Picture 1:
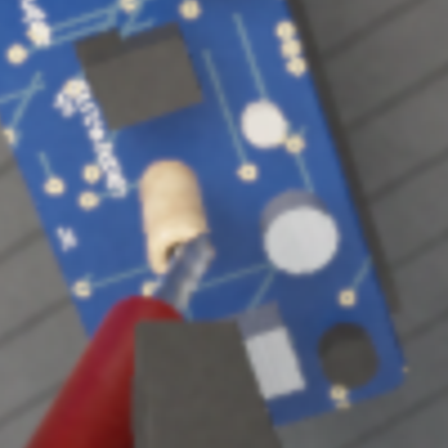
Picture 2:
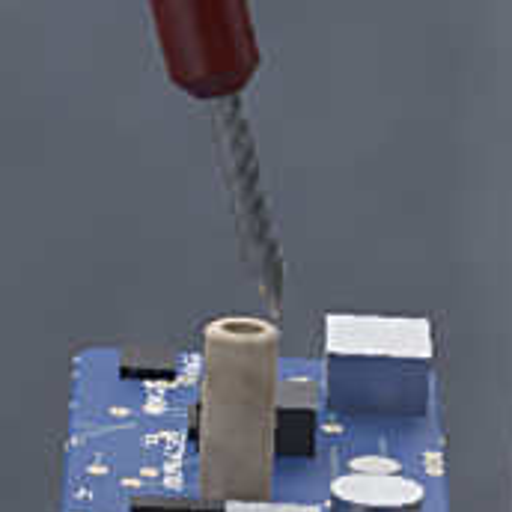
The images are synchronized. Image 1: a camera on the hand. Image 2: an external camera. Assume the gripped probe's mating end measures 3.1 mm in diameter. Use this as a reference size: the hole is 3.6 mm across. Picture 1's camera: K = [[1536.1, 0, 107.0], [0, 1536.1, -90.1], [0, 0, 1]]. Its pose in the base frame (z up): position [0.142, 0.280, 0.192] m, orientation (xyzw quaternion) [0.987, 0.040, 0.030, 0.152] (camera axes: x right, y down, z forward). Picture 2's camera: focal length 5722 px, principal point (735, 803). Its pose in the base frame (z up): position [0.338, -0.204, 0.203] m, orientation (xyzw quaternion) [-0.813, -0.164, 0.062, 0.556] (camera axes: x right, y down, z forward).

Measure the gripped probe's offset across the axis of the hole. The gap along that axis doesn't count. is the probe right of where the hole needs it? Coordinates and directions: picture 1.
yes
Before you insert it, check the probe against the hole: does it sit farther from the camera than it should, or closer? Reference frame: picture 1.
Closer
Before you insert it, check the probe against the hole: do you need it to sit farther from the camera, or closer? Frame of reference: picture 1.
Farther
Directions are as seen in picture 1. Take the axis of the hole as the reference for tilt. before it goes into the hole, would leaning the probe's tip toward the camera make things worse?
no
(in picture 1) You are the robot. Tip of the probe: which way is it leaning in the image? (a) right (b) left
a
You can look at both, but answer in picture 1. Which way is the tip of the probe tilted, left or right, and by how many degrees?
Right, 18 degrees
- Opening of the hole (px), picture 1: (181, 256)
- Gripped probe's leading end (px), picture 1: (205, 233)
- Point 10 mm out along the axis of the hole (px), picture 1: (191, 314)
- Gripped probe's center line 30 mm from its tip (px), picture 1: (115, 395)
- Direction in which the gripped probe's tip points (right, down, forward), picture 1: [0.29, -0.22, 0.93]
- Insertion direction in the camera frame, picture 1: [-0.05, -0.30, 0.95]
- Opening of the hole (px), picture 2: (242, 328)
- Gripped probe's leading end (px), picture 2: (279, 320)
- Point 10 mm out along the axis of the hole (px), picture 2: (249, 209)
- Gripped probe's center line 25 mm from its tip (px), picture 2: (203, 20)
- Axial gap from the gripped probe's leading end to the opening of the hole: 0.2 mm
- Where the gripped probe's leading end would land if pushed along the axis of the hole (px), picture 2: (279, 323)
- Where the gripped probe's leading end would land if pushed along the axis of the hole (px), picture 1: (204, 231)
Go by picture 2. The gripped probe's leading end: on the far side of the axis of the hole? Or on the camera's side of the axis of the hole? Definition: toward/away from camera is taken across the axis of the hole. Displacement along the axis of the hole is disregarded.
Far side
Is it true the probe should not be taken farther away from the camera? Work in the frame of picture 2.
Yes
